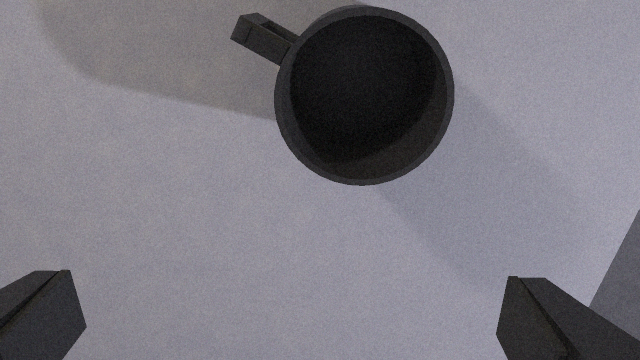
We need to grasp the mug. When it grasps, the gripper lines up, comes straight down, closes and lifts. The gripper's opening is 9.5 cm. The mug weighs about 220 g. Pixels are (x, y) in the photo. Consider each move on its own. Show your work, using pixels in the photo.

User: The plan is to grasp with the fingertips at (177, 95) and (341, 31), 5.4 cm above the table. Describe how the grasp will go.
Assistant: Way in: a finger hits the mug at (339, 16).
Answer: A finger hits the mug on the way in.

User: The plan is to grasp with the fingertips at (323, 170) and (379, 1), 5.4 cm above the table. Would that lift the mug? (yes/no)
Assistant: Way in: clear.
The fingers overlap it by 2.9 cm from their tips.
Width at the pads: 8.5 cm
Once gripped, the pads press on it head-on.
Weight: about 220 g
Center of mass: (349, 79), 0.0 cm horizontally from the middle of where it's gripped
The pads can hold that.
Answer: yes
